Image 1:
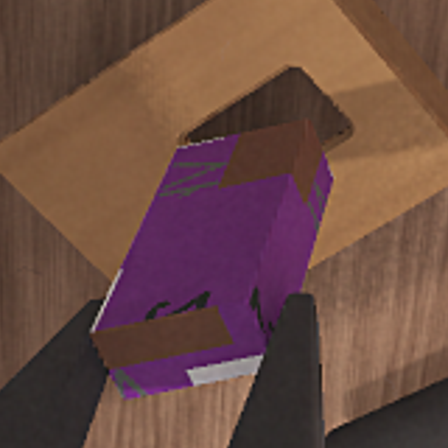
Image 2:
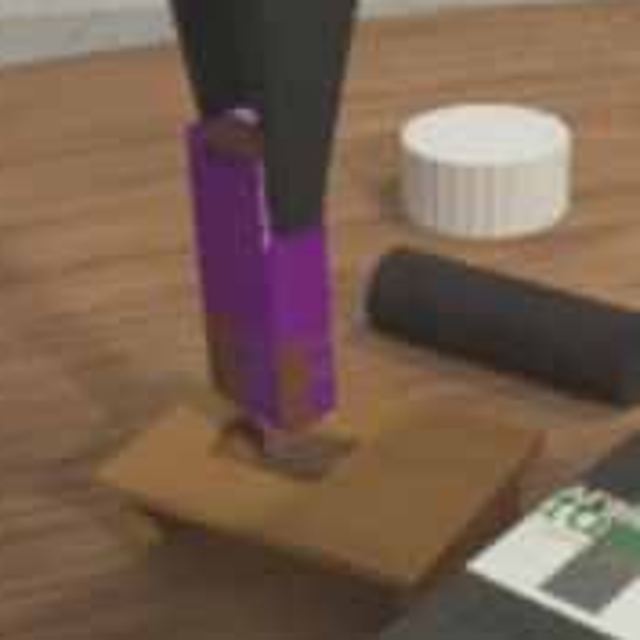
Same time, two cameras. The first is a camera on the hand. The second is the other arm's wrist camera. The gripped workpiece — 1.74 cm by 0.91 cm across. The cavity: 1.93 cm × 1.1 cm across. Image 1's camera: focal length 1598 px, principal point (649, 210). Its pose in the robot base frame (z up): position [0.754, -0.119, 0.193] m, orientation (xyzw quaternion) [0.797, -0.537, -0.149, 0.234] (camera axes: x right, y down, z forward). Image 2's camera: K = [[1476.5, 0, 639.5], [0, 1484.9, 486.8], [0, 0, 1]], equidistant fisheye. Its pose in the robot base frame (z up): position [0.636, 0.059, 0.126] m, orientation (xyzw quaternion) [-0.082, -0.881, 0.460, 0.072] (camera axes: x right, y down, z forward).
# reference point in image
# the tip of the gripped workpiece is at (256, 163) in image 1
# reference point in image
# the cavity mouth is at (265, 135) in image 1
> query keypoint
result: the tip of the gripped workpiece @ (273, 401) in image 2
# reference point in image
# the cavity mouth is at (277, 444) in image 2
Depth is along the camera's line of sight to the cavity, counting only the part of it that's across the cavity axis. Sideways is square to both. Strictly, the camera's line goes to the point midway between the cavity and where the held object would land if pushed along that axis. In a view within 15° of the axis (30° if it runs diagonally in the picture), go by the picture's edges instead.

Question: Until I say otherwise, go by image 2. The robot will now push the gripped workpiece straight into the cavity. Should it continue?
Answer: Not yet. Turn the gripped workpiece 20° anticlockwise, as seen from its rear end. Then slide it straight in.
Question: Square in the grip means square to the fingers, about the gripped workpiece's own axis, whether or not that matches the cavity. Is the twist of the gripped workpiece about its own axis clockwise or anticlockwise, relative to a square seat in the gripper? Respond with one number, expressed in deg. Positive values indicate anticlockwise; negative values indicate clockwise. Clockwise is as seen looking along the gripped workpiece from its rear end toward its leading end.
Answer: 12
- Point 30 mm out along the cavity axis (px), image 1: (214, 268)
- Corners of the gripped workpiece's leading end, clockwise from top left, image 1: (175, 146), (310, 116), (335, 179), (203, 207)
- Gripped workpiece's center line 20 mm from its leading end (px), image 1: (221, 253)
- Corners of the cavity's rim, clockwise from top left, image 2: (198, 447), (243, 409), (357, 441), (314, 482)
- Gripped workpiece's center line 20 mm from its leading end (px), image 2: (261, 267)
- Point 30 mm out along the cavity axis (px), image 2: (259, 245)
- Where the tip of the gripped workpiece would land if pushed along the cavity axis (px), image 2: (277, 443)
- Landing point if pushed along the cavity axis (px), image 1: (266, 135)
